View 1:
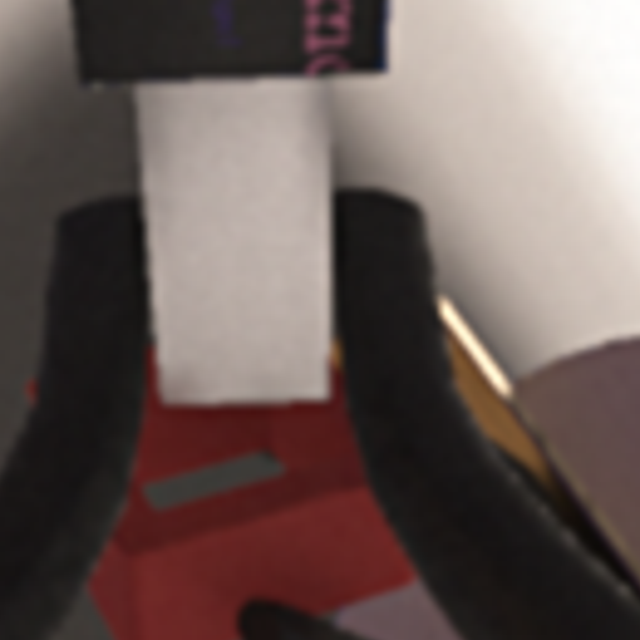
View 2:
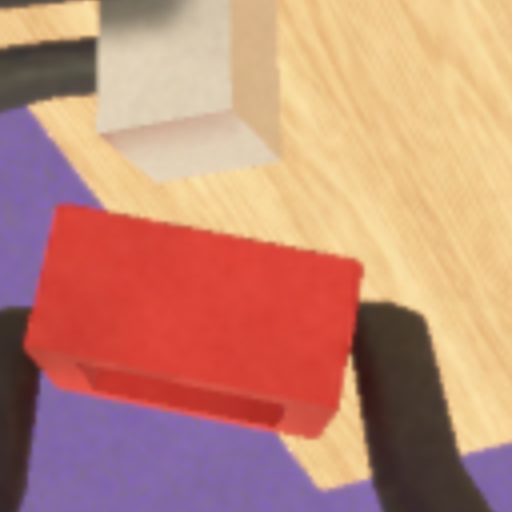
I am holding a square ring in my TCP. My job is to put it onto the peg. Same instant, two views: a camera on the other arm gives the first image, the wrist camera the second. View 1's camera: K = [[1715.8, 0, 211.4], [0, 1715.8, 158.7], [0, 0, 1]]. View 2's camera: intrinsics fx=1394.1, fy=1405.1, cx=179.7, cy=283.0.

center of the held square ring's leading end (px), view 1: (215, 419)
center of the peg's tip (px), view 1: (242, 340)
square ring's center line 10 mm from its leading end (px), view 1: (219, 529)
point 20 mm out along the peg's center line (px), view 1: (249, 521)
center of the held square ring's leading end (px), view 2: (210, 264)
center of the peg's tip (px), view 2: (191, 148)
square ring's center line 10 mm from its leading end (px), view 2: (184, 393)
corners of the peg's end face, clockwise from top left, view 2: (96, 134), (231, 108), (281, 161), (156, 182)
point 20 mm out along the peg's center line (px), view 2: (194, 404)
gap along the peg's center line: 8.8 mm
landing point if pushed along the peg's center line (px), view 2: (208, 156)
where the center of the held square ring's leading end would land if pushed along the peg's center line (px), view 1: (211, 335)

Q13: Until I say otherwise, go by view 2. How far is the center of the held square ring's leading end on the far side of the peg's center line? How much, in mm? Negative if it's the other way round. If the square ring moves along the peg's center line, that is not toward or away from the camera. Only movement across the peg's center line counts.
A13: 1.8

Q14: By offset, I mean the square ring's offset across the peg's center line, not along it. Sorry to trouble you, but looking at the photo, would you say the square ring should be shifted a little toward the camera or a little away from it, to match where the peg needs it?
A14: toward

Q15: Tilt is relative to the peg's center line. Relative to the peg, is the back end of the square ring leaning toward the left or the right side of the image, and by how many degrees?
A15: Toward the left side, 12 degrees

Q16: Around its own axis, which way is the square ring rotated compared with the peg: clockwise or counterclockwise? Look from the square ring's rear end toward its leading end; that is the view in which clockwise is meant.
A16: clockwise

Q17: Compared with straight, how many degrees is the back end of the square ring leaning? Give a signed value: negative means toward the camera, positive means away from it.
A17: +6°

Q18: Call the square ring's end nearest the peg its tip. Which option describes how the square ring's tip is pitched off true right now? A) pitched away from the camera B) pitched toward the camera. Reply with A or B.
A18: B
